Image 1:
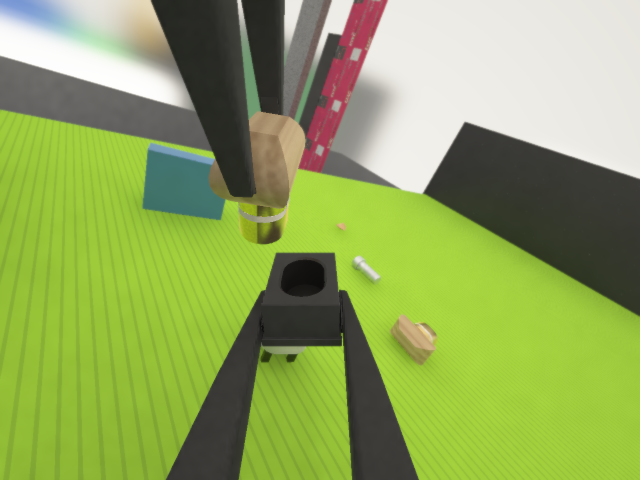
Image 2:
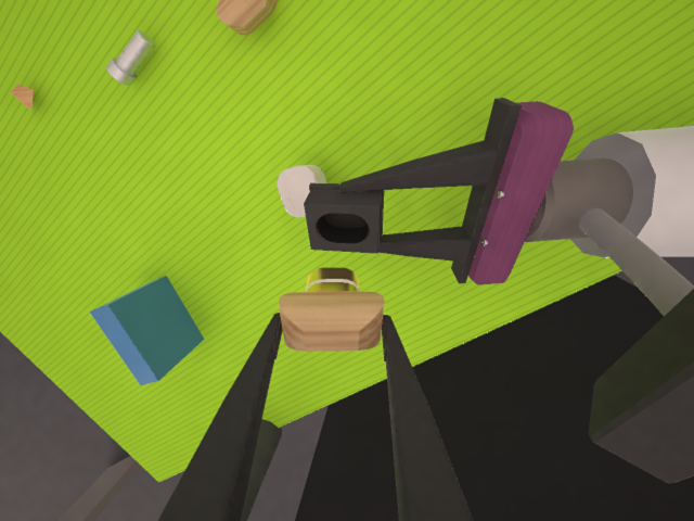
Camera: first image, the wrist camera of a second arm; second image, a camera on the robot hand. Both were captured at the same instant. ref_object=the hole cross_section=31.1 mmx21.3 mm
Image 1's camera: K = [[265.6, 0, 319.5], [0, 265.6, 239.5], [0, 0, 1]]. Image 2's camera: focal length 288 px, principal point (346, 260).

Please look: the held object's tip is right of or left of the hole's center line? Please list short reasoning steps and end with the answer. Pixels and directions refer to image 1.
Leading end at (264, 225), hole at (303, 274)
Gap along the axis ≈ 26.3 mm
Pushed straight in, it lands at (270, 272)
Its miss has a component of 32.9 px left
Scale that way ≈ 2.01 px/mm
Offset = 32.9 / 2.01 = 16.4 mm
Answer: Left
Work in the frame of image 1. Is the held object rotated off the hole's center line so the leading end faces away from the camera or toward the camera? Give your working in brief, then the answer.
If it were straight, the held object would be seen about 65° from end-on
It's seen about 54° from end-on
Its tail end leans 65 - 54 = 11° toward the camera, so its leading end points away from the camera
Answer: Away
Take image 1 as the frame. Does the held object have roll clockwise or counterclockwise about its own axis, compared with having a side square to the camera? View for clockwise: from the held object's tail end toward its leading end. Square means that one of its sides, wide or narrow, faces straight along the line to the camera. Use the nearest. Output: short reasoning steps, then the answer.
Across its leading end, its midline runs from (245, 222) to (284, 228)
Square to the camera, that would run from (244, 224) to (284, 225)
So it's rolled about 12° clockwise
Answer: Clockwise
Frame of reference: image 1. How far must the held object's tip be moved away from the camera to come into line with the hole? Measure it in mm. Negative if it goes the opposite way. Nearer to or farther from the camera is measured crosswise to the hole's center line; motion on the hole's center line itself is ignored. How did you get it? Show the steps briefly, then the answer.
Image 1: leading end at (264, 225), hole at (303, 274)
Image 2: leading end at (333, 280), hole at (342, 230)
Let g be the gap along the axis, d the offset away from image 1's camera, and s the offset to the right in image 1
s ≈ -16.4 mm
In image 1 it looks 23.3 mm out along the axis: 0.81 g + 0.58 d + 0.04 s = 23.3
In image 2 it looks 2.6 mm across the axis (right is positive): -0.91 d - 0.42 s = 2.6
Solving: g = 26.2 mm, d = 4.7 mm
Answer: -4.7
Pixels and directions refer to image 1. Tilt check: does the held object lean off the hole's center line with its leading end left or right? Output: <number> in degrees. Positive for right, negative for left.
-7
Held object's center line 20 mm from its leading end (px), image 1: (265, 186)
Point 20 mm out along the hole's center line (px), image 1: (302, 239)
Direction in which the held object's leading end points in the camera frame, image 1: [-0.14, 0.77, 0.62]
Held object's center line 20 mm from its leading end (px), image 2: (332, 303)
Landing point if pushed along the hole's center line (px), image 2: (340, 251)
